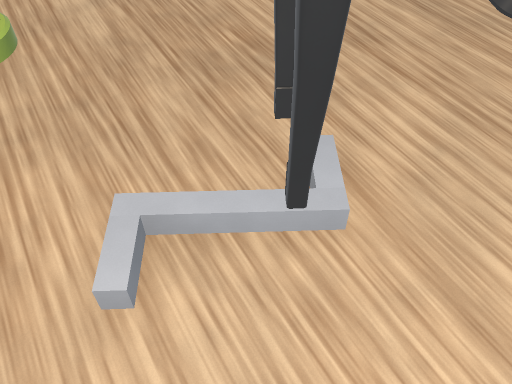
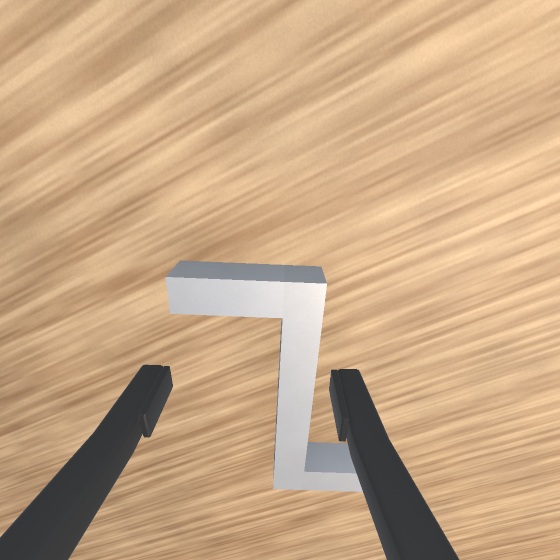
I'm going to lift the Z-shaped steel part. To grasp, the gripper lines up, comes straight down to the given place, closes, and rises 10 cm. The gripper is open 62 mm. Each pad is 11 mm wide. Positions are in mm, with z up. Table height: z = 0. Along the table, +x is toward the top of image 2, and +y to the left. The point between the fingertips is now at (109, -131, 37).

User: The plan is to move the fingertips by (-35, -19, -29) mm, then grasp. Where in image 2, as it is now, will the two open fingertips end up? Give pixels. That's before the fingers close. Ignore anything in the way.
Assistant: (236, 388) and (352, 390)

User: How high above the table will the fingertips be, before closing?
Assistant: 7 mm

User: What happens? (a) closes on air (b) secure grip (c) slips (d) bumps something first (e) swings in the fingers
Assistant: b

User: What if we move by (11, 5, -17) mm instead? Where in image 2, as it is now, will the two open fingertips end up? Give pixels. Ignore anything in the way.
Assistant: (168, 327) and (313, 330)

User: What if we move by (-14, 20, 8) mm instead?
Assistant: (117, 418) and (277, 421)
